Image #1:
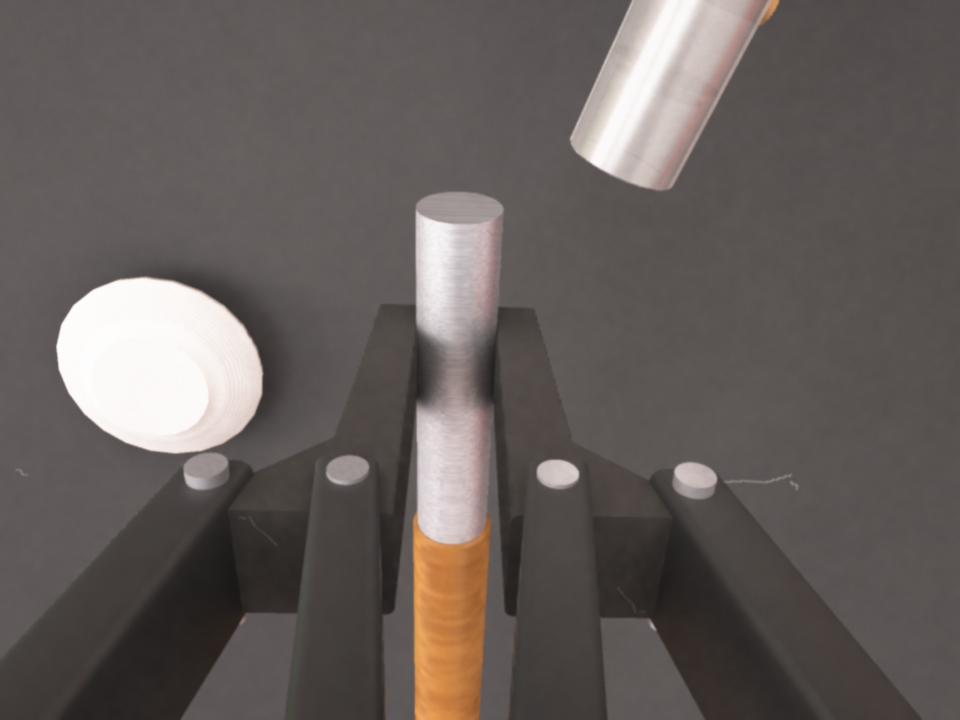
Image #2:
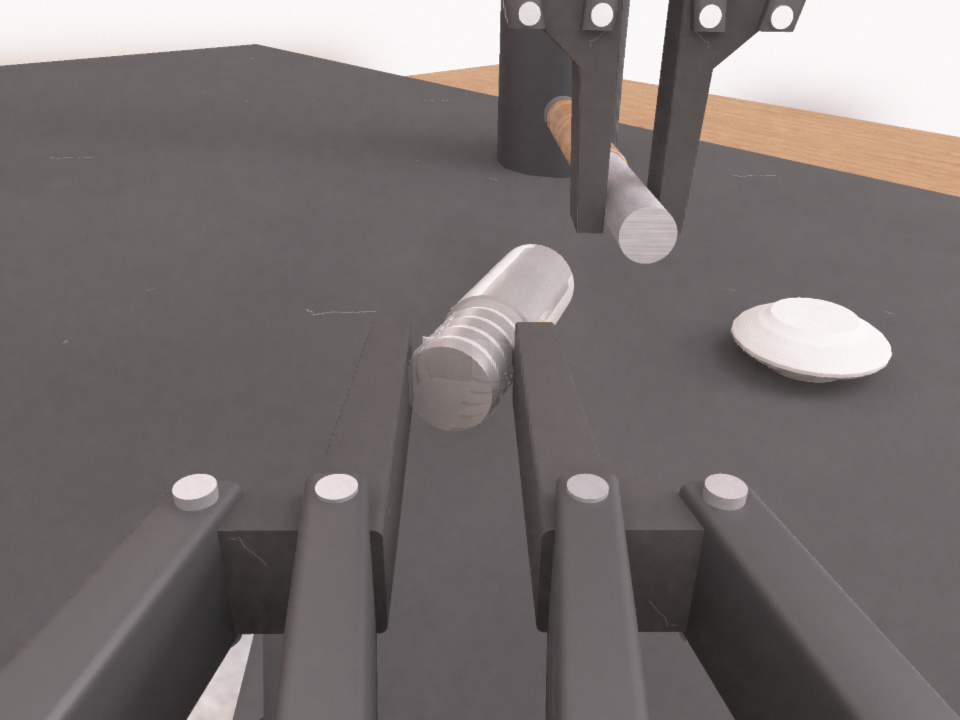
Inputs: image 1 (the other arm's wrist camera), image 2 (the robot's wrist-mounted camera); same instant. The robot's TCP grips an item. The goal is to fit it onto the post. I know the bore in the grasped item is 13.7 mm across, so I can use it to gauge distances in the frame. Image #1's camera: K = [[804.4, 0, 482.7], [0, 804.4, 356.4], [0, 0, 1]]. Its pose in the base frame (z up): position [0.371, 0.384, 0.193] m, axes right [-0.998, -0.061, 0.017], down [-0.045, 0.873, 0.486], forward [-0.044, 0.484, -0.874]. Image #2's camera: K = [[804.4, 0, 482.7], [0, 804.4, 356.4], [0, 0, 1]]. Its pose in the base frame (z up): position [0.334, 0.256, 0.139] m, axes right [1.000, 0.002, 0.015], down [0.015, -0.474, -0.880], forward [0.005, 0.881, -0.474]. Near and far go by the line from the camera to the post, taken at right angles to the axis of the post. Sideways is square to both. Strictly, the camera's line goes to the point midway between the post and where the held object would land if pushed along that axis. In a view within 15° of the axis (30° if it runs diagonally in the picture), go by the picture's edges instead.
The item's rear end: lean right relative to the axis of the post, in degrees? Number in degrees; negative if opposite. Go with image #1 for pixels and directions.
18.6

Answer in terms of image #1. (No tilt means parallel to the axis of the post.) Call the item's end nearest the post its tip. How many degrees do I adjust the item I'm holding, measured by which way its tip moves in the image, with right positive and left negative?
18.6°

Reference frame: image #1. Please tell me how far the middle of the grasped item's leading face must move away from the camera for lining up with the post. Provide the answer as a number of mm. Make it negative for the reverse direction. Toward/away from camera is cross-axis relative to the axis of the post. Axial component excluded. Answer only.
-11.9

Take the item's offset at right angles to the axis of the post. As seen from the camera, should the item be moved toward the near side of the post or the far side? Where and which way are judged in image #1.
near
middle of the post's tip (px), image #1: (459, 207)
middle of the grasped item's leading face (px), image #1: (620, 163)
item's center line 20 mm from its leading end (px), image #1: (684, 33)
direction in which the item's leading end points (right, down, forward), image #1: [-0.36, 0.78, 0.52]
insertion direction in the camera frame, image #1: [-0.04, 0.85, 0.53]
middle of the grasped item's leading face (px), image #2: (534, 282)
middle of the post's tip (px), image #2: (648, 235)
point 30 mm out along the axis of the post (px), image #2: (682, 283)
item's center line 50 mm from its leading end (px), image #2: (459, 374)
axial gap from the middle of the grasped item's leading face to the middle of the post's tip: 4.3 mm
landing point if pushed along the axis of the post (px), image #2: (533, 276)
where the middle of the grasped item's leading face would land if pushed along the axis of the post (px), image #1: (617, 189)
